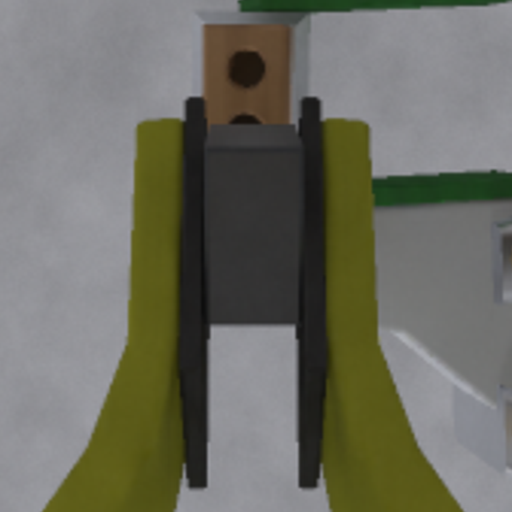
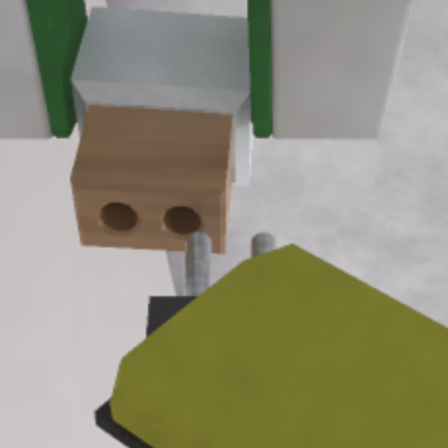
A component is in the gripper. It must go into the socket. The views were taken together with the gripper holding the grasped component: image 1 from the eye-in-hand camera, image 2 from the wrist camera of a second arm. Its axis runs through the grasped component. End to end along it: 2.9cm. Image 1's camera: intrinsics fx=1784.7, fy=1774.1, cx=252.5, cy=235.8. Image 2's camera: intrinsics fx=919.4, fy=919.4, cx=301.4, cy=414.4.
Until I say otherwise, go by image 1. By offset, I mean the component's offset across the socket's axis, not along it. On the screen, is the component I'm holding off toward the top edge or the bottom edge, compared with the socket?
bottom

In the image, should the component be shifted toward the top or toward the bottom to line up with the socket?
Toward the top

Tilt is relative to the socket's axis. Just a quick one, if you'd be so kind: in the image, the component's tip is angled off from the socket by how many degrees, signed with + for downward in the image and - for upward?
-3°

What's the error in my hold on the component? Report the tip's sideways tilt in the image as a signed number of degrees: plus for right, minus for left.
-2°

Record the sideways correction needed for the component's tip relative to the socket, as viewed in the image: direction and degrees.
Right, 2°
